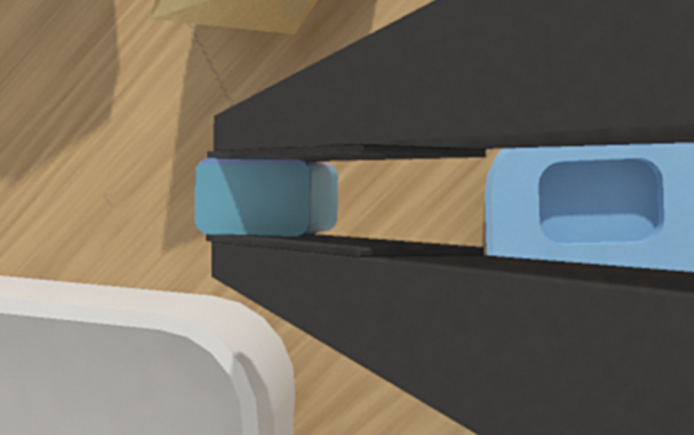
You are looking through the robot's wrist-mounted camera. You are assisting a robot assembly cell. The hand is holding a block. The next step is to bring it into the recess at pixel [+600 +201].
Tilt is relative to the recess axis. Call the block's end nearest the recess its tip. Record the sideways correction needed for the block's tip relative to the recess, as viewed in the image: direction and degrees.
Left, 2°

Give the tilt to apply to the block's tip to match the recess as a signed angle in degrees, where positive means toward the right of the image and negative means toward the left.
-2°

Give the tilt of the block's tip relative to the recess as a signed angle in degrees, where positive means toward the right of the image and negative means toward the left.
+2°

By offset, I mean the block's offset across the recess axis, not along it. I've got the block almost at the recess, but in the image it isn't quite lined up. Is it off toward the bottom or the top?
top

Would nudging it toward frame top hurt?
Yes

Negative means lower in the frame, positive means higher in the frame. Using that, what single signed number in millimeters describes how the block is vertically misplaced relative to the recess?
+0.7 mm

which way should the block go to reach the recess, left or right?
right

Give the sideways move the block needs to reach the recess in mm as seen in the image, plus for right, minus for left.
+44.7 mm

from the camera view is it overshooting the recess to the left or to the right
to the left

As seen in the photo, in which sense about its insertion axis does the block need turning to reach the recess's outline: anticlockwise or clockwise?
anticlockwise

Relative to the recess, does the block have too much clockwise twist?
Yes.

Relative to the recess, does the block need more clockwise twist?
No.
